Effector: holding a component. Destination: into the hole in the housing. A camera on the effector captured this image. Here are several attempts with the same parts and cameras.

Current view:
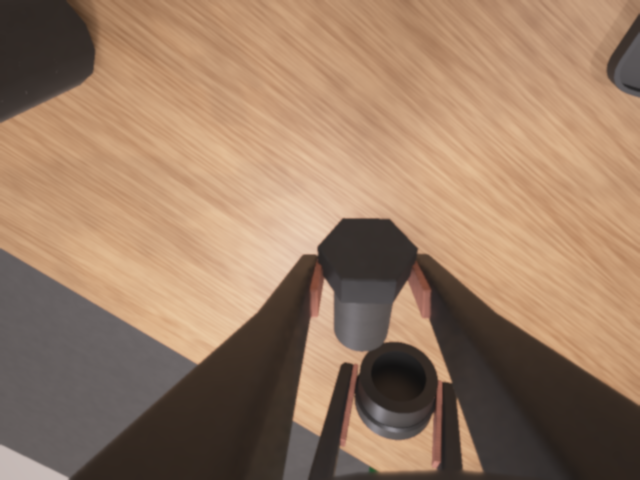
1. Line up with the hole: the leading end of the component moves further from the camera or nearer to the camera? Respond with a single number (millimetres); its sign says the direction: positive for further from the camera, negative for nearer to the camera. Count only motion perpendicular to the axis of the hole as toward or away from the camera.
-0.9
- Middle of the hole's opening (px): (398, 375)
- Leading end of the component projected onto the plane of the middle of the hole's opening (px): (357, 365)

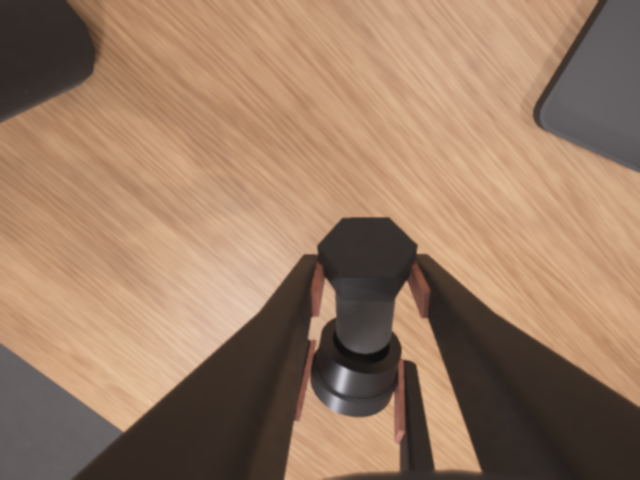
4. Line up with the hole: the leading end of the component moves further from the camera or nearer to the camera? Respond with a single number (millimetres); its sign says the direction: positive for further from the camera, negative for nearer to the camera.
2.8
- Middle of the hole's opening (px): (361, 341)
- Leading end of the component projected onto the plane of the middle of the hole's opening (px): (359, 346)

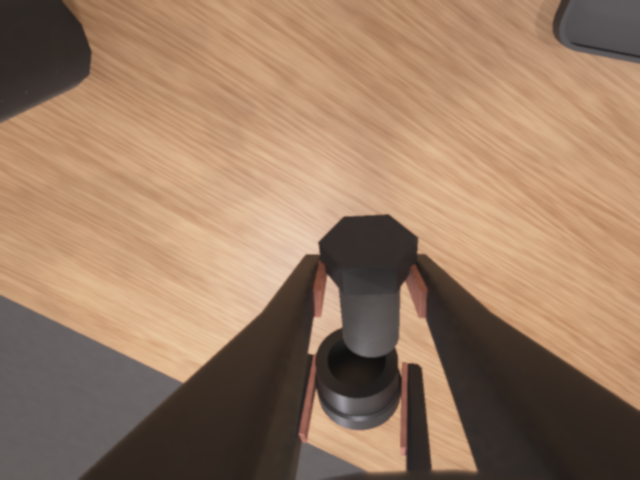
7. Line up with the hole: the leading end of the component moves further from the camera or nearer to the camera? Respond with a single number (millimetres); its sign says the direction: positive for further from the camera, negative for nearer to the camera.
-2.0
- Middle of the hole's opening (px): (356, 358)
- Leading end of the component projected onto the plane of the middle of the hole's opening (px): (371, 354)

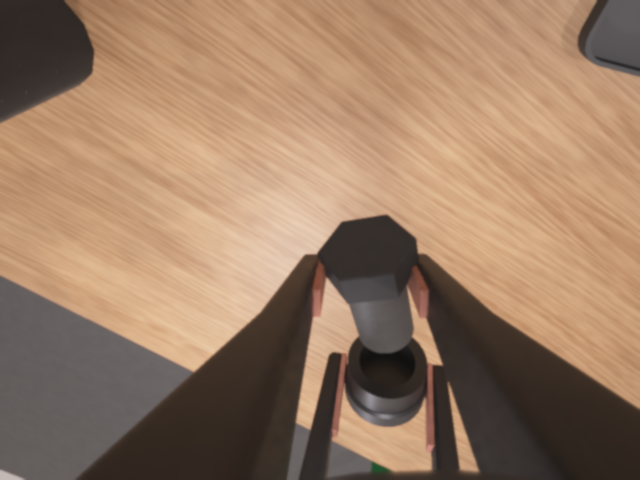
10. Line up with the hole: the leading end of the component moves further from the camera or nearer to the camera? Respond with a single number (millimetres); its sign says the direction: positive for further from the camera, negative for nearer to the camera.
-0.5
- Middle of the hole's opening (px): (387, 360)
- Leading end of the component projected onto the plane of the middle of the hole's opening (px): (382, 358)

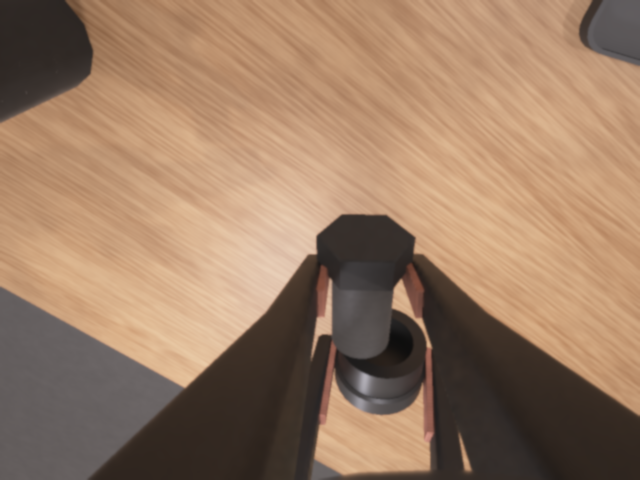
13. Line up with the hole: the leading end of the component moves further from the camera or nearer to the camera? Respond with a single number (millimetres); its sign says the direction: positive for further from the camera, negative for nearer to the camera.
2.1
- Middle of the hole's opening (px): (382, 339)
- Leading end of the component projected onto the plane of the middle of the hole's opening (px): (359, 340)
